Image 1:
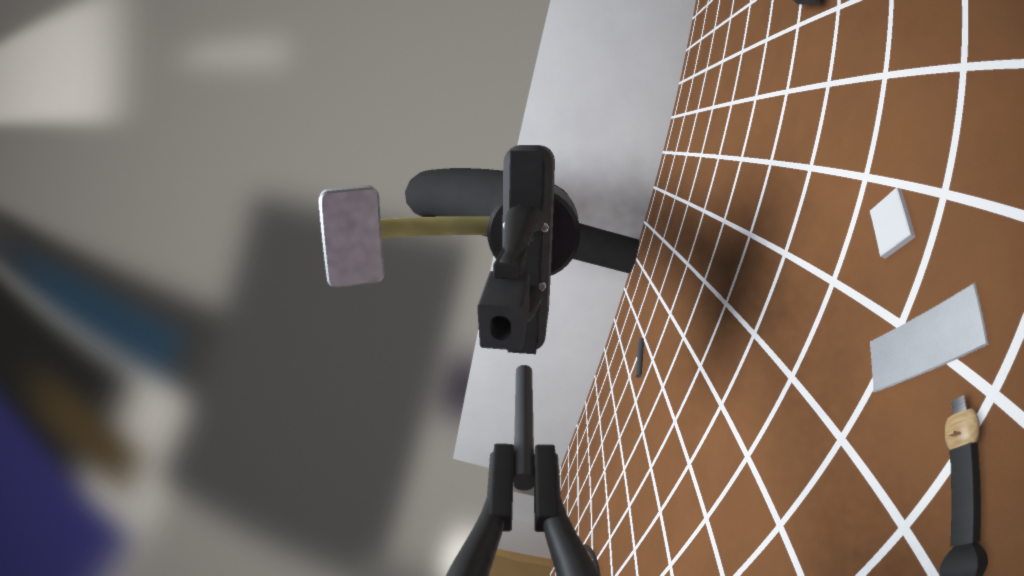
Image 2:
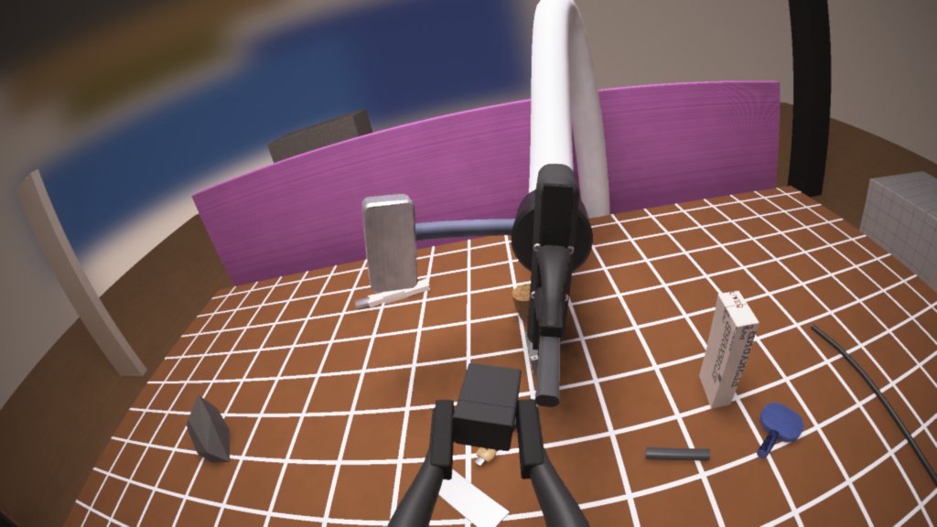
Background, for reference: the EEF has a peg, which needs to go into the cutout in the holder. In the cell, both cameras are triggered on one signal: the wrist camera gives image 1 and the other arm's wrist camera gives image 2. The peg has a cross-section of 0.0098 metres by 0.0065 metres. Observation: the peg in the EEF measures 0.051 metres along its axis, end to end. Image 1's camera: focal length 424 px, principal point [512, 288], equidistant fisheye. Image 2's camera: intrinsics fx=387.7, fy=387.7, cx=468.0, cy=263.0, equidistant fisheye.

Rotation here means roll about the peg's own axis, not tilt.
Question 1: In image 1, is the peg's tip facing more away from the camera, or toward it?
away
